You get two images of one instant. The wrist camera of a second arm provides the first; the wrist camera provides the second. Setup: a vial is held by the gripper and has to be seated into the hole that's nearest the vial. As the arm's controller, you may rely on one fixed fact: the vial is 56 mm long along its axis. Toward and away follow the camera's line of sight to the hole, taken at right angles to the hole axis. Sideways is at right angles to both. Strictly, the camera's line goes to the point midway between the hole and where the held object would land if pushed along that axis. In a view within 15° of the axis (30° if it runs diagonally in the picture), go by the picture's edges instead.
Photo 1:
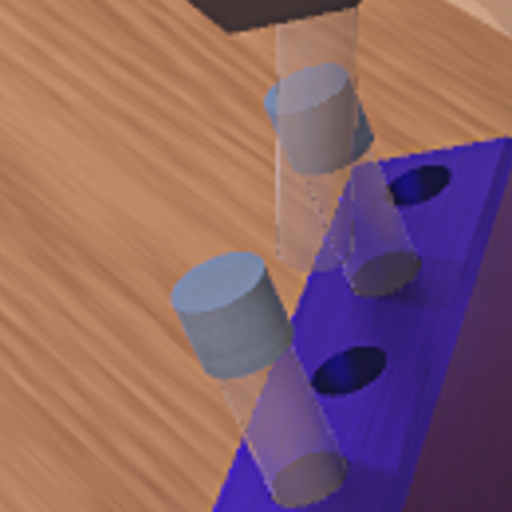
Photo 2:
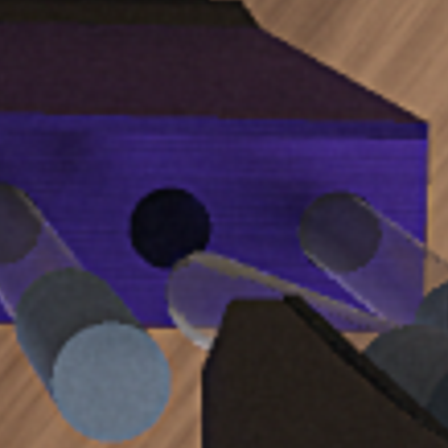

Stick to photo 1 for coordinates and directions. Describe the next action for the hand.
Swing the vial's tail end 22° to the left, pivoting on its leading end. Shift the vial 1.9 mm to the left and 3.3 mm nearer to the camera. Then guide it straight in.

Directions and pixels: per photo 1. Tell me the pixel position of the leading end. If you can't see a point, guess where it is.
[313, 255]

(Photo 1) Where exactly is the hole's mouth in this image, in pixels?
[349, 371]

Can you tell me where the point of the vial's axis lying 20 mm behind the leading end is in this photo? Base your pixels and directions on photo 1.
[316, 117]

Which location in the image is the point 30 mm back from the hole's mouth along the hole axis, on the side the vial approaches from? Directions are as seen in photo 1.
[267, 187]

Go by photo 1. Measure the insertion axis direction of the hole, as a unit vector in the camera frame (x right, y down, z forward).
[0.31, 0.82, 0.48]

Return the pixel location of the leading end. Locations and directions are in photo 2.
[210, 300]

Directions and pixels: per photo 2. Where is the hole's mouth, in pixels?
[169, 228]

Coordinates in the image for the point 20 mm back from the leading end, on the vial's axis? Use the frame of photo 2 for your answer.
[288, 339]

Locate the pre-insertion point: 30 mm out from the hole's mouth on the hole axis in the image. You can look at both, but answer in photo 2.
[320, 379]

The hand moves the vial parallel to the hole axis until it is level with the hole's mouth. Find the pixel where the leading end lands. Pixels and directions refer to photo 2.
[140, 226]

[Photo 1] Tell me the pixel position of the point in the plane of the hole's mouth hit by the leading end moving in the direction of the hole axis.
[356, 353]
